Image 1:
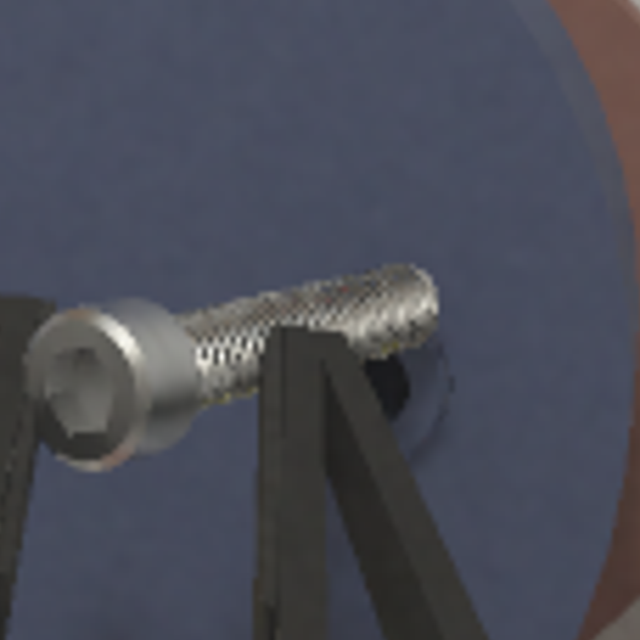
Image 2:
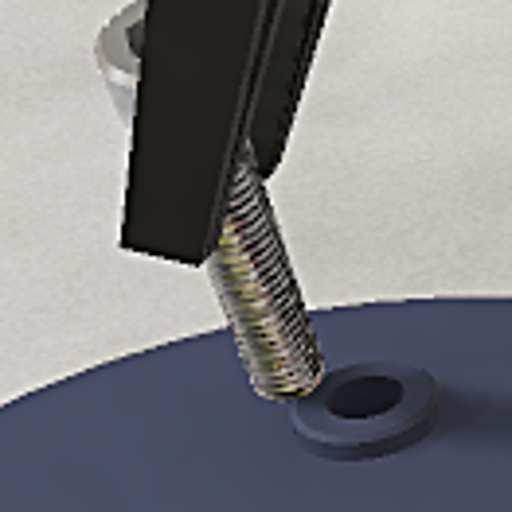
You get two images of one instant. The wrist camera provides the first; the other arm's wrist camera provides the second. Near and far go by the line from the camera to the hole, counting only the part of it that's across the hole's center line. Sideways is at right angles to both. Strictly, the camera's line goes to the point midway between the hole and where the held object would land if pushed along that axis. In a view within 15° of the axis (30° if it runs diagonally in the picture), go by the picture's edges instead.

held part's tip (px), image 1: (405, 304)
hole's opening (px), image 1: (366, 385)
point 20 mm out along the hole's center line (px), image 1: (319, 462)
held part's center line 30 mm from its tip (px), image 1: (124, 378)
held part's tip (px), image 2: (289, 374)
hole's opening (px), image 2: (365, 397)
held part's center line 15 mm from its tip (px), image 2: (239, 239)
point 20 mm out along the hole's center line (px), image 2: (318, 139)
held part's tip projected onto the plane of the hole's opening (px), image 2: (291, 385)
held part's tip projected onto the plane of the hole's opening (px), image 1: (407, 301)

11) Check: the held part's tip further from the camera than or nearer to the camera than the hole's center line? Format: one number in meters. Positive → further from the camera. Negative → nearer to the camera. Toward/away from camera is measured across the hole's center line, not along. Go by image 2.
0.0033

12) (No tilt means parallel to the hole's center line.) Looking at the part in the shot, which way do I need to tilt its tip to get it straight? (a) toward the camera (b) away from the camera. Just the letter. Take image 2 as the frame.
a

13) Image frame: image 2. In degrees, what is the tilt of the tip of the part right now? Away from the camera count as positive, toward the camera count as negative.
+21°

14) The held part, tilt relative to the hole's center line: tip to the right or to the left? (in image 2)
right

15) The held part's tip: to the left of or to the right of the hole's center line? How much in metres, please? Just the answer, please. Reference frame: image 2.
left, 0.0045 m

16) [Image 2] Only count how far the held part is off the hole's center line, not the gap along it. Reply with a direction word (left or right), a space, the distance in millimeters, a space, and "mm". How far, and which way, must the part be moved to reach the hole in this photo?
right 4.5 mm
